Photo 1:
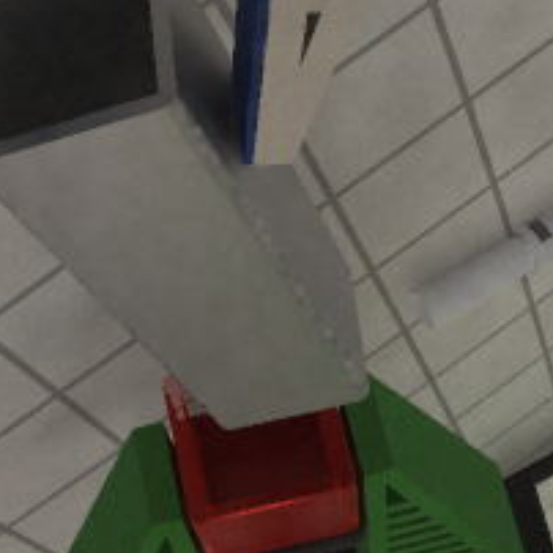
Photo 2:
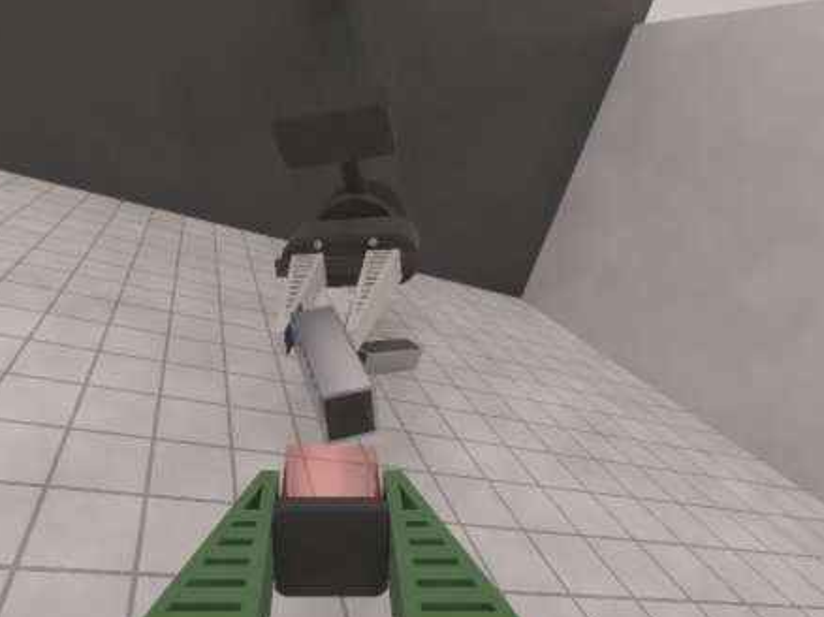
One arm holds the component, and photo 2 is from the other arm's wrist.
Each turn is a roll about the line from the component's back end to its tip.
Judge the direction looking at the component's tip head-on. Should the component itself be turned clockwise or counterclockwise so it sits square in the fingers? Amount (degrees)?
0 degrees
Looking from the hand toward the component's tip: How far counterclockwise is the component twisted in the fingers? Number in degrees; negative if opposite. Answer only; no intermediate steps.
0
